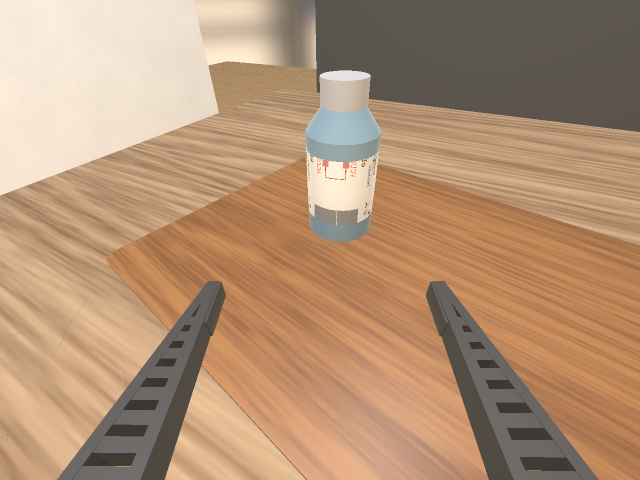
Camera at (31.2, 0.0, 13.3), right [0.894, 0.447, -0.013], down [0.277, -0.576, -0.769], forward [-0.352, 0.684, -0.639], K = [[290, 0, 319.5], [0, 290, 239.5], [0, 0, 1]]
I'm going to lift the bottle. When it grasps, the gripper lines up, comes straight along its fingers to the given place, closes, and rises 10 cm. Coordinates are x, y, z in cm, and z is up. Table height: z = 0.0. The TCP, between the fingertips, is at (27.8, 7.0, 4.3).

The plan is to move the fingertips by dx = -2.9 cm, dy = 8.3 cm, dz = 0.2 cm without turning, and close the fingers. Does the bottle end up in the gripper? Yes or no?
No
